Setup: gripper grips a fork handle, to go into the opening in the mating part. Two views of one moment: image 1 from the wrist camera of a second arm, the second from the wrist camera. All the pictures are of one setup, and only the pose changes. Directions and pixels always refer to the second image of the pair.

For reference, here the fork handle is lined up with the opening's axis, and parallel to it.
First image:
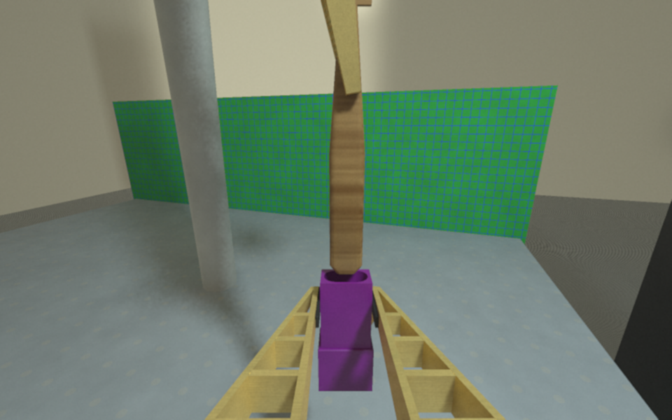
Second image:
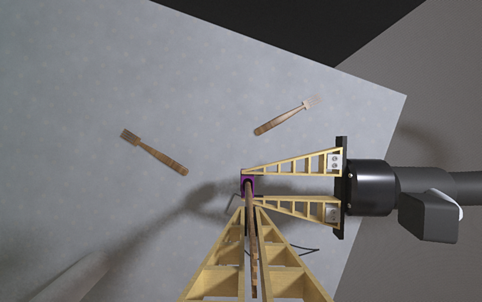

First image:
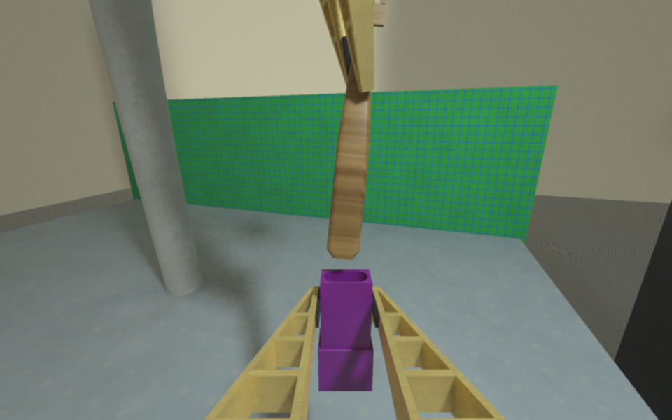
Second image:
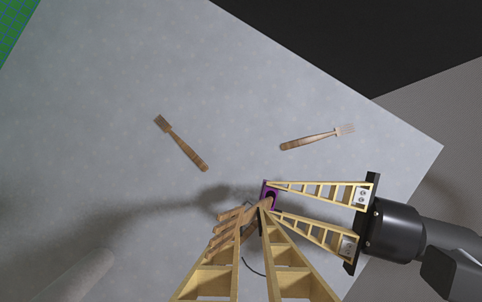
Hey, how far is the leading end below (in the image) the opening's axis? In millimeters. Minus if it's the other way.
2

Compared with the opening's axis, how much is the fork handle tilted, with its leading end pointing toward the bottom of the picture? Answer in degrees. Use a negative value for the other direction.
8.8

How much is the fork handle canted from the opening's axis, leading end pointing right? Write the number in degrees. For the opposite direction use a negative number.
12.2

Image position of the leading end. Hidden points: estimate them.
[269, 203]

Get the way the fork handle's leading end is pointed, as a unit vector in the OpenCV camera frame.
[0.29, 0.15, 0.95]

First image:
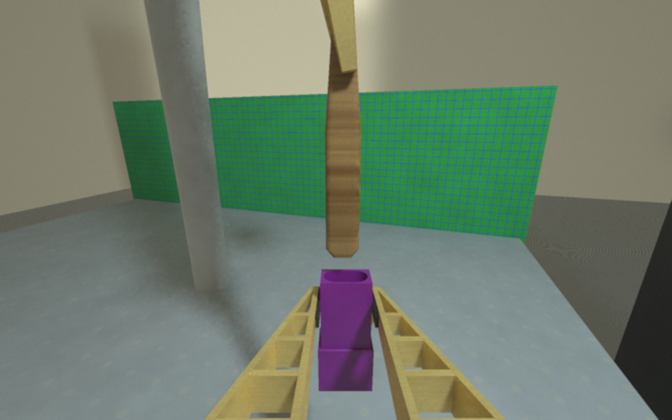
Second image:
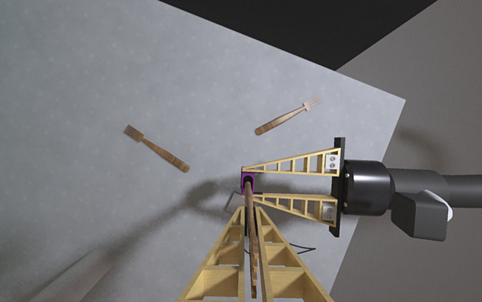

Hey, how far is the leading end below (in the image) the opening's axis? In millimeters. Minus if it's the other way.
2

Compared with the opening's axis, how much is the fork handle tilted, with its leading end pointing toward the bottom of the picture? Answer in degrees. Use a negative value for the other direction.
-0.1

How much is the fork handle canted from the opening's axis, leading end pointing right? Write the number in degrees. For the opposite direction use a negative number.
-0.1

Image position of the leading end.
[247, 187]

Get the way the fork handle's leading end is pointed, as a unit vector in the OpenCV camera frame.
[0.01, -0.05, 1.00]

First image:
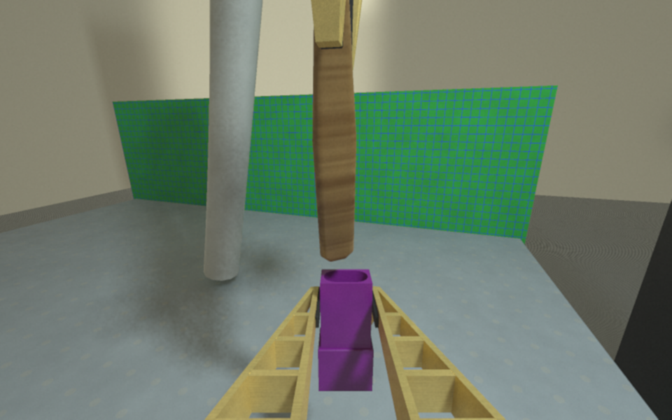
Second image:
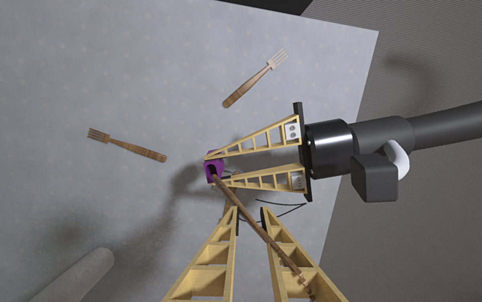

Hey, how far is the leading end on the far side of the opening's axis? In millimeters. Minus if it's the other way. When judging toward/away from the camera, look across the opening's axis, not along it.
2

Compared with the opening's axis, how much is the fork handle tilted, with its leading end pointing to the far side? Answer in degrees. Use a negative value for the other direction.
9.3

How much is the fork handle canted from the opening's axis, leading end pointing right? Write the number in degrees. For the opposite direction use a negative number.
-18.8

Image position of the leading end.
[215, 179]

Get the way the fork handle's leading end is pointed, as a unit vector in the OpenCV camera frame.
[-0.37, -0.17, 0.91]

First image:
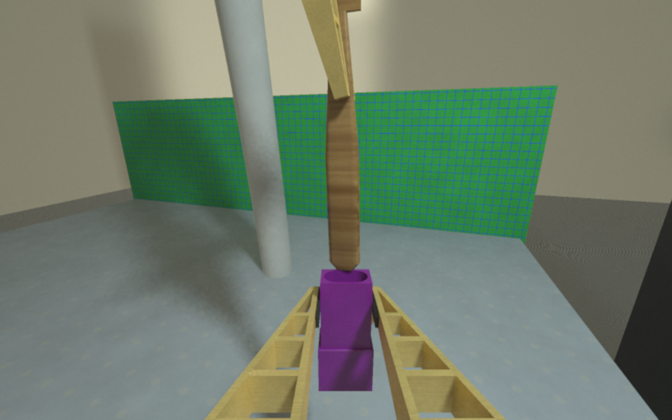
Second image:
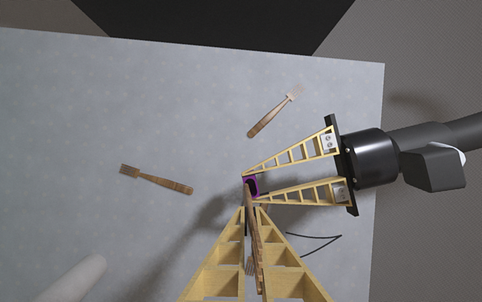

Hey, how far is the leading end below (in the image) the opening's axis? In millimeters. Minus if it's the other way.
2

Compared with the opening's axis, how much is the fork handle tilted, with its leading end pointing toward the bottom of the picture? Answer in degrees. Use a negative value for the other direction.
-1.3

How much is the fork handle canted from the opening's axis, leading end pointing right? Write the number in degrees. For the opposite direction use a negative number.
-1.9

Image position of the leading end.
[245, 189]

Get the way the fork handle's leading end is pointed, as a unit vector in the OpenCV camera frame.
[-0.02, -0.02, 1.00]
